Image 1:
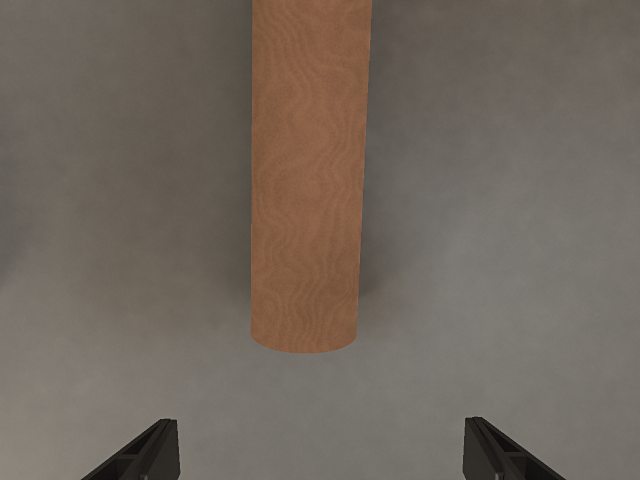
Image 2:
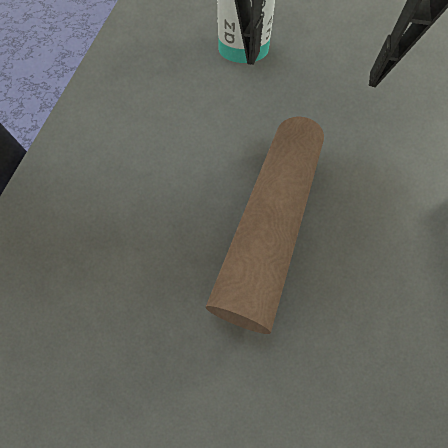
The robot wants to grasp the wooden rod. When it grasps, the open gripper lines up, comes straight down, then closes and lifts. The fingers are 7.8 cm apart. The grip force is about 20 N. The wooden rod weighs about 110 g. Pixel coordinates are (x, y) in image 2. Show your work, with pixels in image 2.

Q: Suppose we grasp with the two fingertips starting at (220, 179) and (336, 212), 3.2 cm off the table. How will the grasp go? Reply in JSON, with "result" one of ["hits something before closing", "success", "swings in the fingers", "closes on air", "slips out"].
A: Way in: clear.
The fingers overlap it by 0.6 cm from their tips.
They meet a corner or a slope.
That's too steep for friction to hold.
Answer: {"result": "slips out"}
